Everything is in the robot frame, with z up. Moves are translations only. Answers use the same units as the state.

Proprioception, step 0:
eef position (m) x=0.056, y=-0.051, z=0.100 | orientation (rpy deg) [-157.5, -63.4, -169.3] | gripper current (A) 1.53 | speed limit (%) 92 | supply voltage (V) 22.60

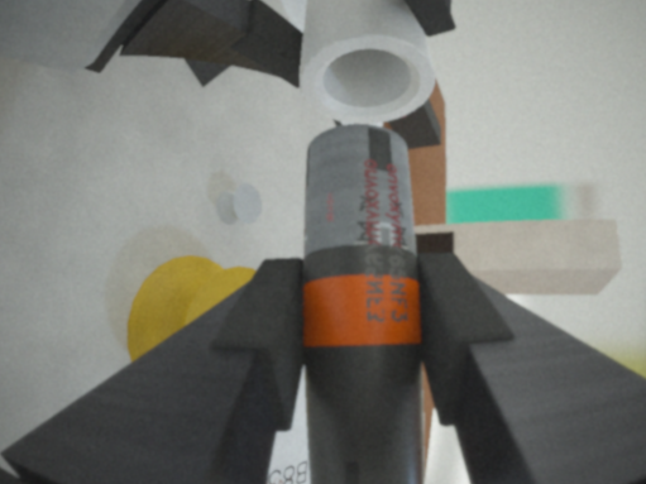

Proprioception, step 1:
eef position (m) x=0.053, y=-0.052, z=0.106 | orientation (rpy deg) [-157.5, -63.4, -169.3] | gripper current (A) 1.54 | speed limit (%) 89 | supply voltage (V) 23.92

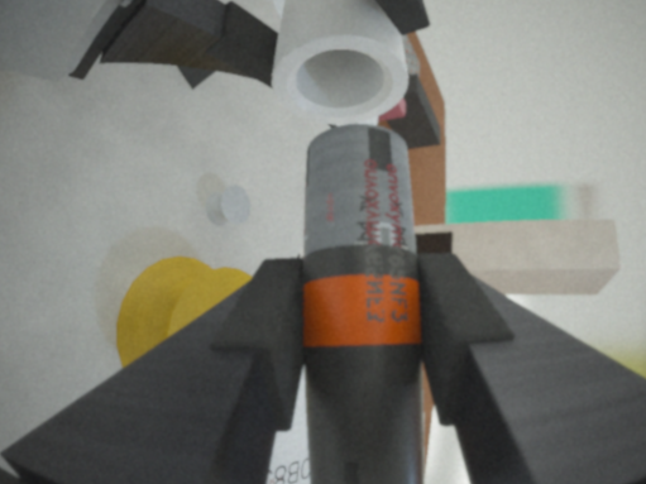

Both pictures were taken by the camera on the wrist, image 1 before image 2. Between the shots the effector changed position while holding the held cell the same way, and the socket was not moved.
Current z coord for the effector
0.106

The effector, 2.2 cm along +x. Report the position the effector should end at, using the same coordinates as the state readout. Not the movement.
x=0.075, y=-0.052, z=0.106
